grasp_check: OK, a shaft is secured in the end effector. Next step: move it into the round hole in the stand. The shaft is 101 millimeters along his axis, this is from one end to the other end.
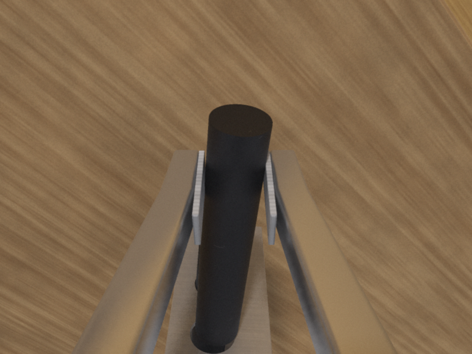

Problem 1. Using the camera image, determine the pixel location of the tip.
(216, 326)
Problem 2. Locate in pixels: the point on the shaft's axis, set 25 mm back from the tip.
(221, 289)
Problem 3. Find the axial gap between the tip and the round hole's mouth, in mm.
3
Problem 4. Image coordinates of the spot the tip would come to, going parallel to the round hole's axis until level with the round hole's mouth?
(216, 330)
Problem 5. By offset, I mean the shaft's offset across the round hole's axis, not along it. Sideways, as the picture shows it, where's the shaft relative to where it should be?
Too far right
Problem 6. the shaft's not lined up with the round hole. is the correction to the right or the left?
to the left
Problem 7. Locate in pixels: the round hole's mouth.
(212, 333)
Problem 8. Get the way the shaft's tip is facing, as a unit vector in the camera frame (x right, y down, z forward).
[-0.09, 0.79, 0.61]
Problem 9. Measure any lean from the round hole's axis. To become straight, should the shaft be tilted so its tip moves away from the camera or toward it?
It should be tilted so its tip moves toward the camera.
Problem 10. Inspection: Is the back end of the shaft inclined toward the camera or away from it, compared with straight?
The back end is inclined 4° toward the camera.
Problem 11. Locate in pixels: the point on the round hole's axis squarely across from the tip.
(213, 329)
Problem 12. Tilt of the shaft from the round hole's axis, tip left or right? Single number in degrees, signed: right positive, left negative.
0
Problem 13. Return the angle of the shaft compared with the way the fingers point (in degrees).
91
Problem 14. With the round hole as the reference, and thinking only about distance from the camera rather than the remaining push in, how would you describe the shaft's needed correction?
Closer to the camera
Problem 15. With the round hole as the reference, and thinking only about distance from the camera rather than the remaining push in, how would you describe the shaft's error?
Further from the camera than the target
